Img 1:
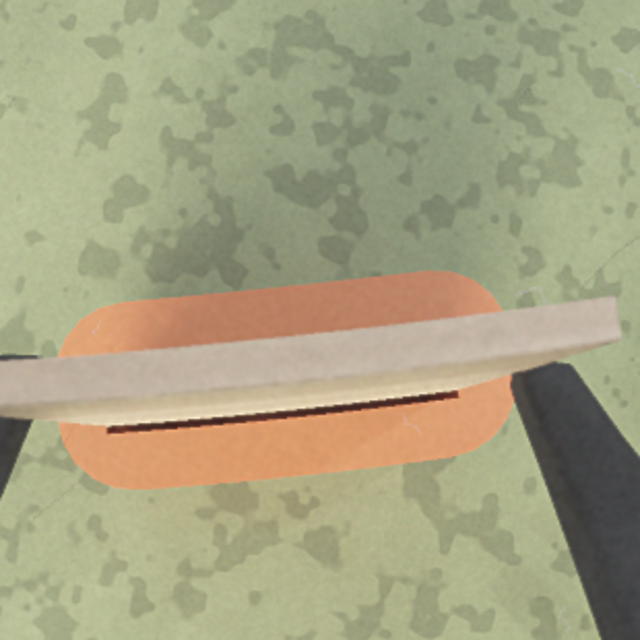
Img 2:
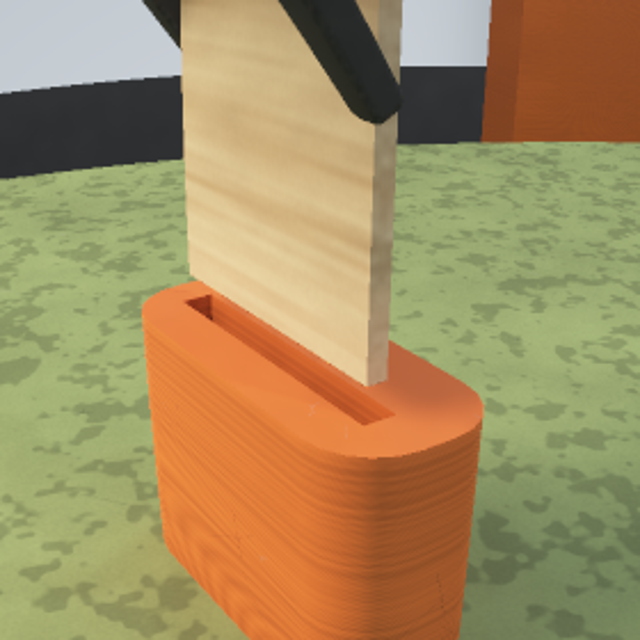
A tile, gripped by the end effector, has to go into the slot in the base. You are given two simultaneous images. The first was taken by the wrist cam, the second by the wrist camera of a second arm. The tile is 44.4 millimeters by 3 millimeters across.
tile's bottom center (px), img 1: (281, 398)
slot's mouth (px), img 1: (281, 400)
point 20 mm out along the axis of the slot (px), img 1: (281, 393)
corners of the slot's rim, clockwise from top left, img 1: (103, 397), (454, 361), (459, 397), (106, 434)
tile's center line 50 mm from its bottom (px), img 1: (283, 373)
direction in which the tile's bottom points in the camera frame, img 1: [0.01, 0.29, 0.96]
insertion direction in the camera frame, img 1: [0.02, 0.29, 0.96]
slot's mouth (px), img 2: (276, 350)
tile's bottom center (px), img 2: (276, 321)
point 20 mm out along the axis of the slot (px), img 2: (274, 209)
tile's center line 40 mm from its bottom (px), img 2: (274, 18)
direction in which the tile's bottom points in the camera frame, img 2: [-0.04, 0.83, 0.55]
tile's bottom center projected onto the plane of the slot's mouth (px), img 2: (276, 350)
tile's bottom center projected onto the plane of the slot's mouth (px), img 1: (281, 400)
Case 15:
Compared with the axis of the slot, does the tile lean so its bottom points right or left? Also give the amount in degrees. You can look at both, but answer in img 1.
0°
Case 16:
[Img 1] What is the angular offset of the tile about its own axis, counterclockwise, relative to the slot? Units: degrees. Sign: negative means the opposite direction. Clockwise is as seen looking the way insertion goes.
0
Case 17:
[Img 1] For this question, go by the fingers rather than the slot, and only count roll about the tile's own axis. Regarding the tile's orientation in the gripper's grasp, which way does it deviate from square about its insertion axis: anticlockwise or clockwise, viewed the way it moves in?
Anticlockwise
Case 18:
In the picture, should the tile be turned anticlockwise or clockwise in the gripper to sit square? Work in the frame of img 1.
clockwise
